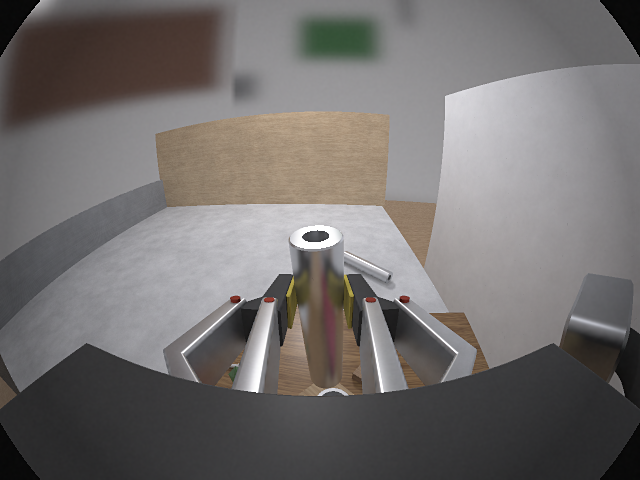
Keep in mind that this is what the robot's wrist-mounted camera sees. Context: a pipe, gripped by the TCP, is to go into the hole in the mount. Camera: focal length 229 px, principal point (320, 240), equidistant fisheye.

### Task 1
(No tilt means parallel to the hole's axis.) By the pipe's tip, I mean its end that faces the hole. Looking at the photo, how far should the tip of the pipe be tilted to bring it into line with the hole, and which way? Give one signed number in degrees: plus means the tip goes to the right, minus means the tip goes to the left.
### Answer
-3.1°
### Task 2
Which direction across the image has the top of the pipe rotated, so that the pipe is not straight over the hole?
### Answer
Left
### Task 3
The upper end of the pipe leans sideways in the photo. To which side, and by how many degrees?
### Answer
Left, 3.1°
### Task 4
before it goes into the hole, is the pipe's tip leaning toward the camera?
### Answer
no
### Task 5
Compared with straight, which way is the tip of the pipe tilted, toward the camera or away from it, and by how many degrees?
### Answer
Away from the camera, 2.7°
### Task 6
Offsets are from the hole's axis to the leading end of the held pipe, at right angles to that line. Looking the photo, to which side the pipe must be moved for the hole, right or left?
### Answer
Right
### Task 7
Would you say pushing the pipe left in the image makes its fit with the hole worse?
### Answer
Yes
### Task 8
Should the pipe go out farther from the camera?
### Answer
No
